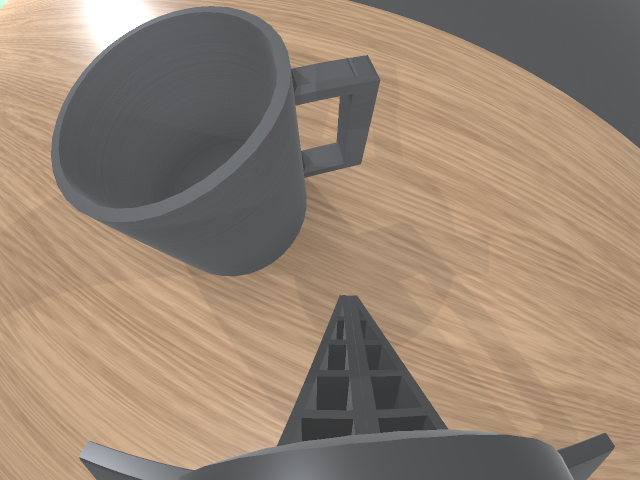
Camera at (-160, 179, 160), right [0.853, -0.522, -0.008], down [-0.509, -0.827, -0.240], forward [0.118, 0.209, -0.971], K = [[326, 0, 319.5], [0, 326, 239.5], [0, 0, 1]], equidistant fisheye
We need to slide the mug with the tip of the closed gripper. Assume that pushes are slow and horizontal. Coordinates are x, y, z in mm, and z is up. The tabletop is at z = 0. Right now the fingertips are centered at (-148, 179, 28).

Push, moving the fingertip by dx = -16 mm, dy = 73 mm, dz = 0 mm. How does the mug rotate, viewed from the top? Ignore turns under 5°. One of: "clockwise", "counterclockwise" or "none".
none

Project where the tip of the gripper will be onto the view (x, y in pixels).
(232, 181)
